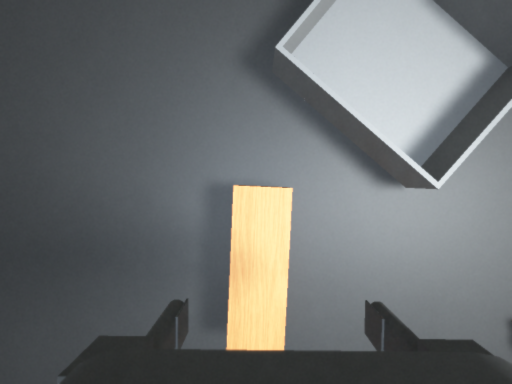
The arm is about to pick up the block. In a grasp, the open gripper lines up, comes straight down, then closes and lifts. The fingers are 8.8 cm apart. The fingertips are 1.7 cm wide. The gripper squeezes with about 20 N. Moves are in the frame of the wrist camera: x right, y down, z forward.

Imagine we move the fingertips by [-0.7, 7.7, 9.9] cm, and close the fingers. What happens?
It's held firmly, and lifts cleanly.

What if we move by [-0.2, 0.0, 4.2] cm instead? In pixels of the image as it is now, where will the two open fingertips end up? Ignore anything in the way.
[202, 283] and [333, 285]

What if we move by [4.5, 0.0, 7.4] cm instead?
[269, 268] and [379, 269]

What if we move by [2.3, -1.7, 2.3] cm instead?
[237, 266] and [385, 267]

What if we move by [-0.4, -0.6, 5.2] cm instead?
[202, 270] and [326, 271]

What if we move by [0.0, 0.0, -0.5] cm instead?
[186, 319] and [368, 321]

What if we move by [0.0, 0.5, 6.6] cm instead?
[212, 278] and [326, 279]
